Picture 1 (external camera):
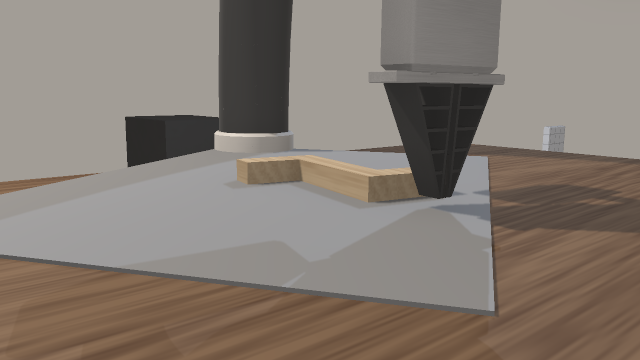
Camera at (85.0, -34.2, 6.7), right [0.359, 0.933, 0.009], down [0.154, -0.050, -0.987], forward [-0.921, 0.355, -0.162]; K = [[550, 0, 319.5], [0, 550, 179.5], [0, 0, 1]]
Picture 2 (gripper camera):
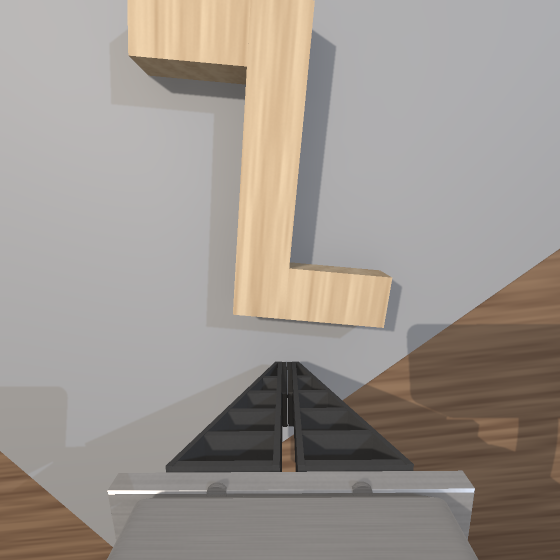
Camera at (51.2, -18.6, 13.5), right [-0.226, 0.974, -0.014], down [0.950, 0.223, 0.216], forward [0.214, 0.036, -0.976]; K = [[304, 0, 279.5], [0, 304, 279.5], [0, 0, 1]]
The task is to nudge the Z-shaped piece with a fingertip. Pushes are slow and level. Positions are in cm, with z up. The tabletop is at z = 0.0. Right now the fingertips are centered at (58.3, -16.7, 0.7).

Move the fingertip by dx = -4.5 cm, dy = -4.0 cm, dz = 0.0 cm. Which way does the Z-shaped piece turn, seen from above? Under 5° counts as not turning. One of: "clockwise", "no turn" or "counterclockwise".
clockwise

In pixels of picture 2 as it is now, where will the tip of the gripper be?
(220, 263)
